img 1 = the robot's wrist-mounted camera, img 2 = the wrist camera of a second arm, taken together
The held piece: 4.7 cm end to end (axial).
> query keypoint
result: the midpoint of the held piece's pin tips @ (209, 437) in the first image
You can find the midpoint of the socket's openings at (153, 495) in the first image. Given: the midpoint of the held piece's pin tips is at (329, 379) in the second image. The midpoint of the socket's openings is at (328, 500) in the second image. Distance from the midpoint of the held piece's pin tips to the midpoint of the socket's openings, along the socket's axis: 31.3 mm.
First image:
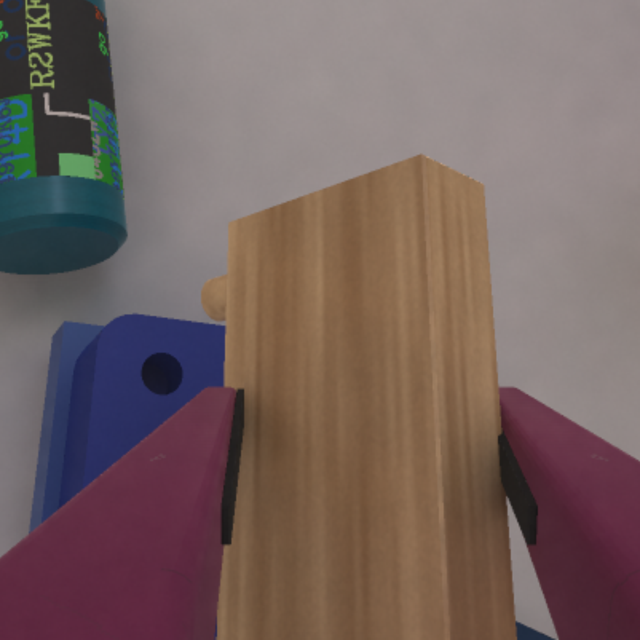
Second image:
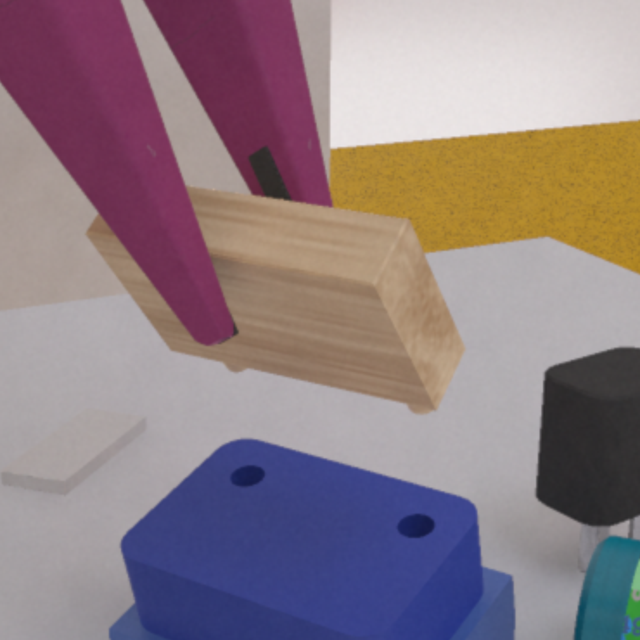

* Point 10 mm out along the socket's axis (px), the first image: (169, 488)
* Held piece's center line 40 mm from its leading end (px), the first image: (422, 399)
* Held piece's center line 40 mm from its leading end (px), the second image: (254, 252)
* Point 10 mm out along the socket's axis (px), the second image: (322, 461)
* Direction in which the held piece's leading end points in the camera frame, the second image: [0.31, 0.53, 0.79]
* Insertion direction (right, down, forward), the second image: [0.11, 0.82, 0.56]
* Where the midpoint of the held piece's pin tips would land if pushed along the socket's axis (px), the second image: (348, 505)
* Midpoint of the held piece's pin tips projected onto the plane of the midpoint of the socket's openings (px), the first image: (153, 467)
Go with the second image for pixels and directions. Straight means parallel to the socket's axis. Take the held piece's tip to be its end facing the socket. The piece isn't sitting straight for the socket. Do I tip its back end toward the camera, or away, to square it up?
Away
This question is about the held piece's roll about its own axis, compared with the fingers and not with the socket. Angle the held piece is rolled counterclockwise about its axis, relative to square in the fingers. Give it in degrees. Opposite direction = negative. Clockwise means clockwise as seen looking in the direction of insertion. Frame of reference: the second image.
0
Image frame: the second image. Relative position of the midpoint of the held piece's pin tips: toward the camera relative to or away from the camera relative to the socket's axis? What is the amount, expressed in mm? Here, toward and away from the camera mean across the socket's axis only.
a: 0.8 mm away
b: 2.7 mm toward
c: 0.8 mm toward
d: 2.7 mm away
b
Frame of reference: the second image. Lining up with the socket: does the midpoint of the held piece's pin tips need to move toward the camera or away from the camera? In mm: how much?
Away, 2.7 mm
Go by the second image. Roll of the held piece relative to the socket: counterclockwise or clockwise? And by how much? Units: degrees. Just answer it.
Counterclockwise, 1°
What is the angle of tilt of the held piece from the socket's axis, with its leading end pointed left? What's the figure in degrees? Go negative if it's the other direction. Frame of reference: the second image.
-14
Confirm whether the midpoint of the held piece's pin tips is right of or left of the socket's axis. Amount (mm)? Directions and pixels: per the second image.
Right, 3.9 mm
